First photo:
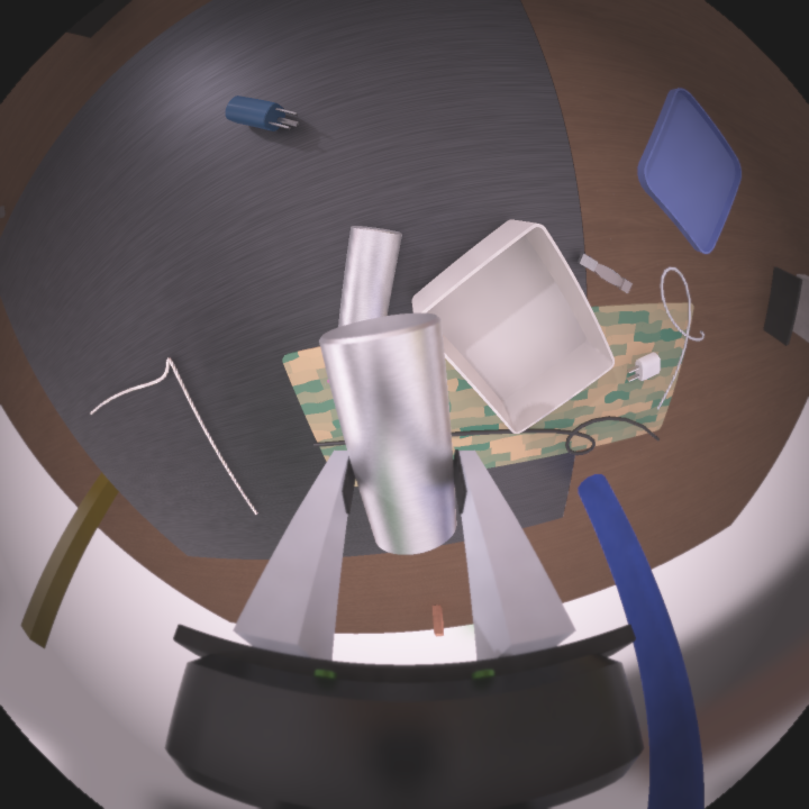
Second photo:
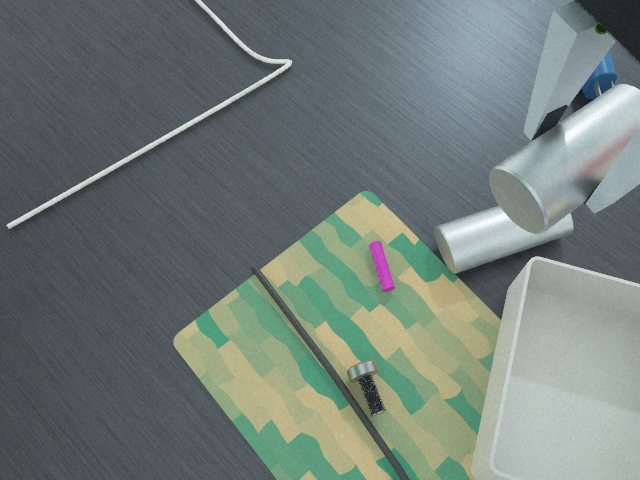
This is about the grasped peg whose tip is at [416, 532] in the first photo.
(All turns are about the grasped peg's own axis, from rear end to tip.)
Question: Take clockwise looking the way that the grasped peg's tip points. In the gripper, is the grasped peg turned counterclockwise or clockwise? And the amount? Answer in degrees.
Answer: 11° counterclockwise

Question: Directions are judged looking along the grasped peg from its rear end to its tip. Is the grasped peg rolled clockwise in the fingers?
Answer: No

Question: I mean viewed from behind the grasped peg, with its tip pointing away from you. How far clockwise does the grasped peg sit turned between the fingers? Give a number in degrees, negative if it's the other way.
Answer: -11
